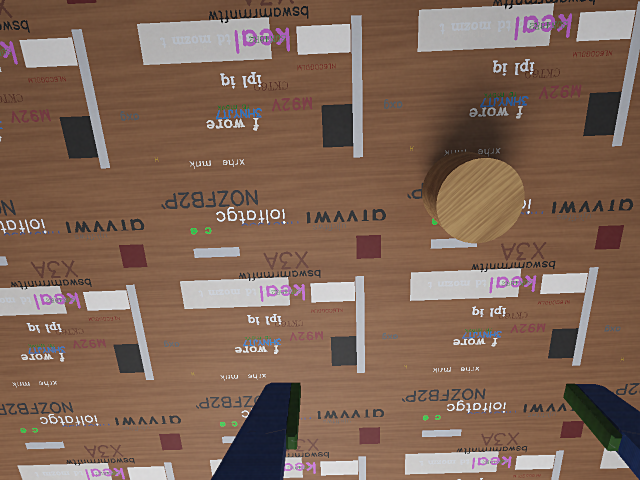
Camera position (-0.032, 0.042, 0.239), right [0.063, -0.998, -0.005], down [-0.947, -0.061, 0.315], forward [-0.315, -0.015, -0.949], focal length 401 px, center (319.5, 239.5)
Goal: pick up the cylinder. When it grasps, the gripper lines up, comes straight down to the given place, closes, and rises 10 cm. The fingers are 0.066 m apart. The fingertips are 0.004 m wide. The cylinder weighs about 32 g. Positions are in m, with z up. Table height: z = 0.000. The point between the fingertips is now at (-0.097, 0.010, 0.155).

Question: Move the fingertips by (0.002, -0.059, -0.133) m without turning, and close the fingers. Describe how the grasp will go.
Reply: A finger catches its edge, and pushes it aside.

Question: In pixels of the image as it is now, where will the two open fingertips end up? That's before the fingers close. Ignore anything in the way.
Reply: (417, 234) and (533, 235)

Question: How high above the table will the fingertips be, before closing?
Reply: 0.022 m
